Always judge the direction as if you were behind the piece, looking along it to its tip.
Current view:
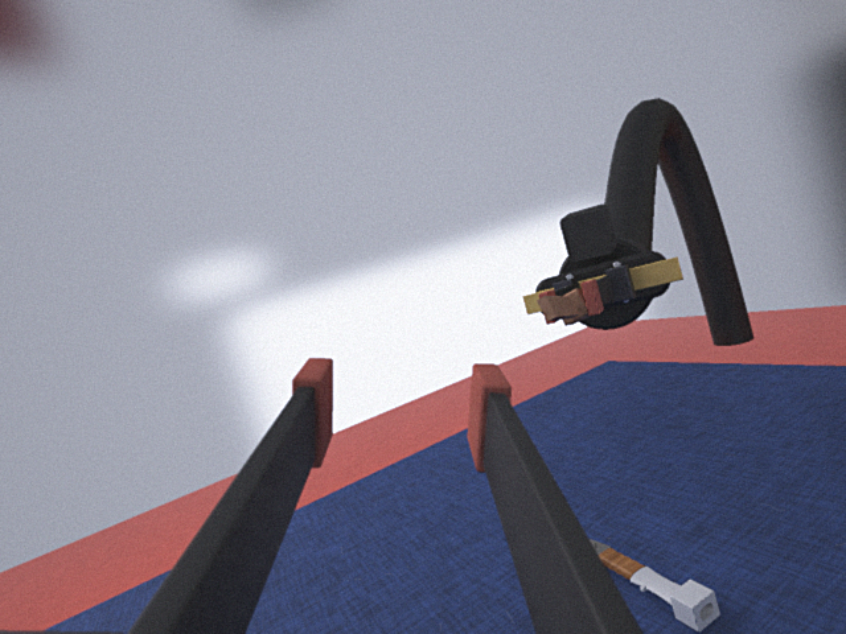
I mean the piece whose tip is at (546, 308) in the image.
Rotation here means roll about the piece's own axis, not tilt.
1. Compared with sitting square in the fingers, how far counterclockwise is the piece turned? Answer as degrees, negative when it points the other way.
-15
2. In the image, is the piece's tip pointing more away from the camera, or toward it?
toward
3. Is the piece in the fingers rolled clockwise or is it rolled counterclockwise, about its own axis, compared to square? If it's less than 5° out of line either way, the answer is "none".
clockwise
